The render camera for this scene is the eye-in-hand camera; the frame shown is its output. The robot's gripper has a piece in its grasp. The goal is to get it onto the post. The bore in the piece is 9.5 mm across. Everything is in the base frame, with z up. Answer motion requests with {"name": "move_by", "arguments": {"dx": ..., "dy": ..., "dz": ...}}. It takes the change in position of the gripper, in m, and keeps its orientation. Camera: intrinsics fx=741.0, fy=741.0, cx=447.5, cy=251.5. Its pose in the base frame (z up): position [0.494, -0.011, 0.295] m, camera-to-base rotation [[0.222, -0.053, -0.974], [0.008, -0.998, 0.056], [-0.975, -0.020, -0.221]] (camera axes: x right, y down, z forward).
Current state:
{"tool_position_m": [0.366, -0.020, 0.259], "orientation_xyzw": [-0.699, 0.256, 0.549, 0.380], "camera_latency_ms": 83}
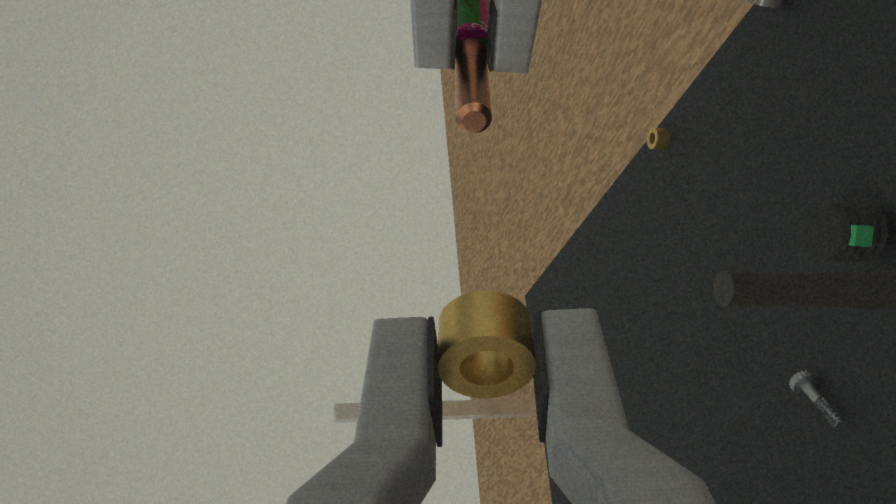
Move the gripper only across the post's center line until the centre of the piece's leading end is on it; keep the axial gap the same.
{"name": "move_by", "arguments": {"dx": 0.002, "dy": 0.003, "dz": 0.001}}
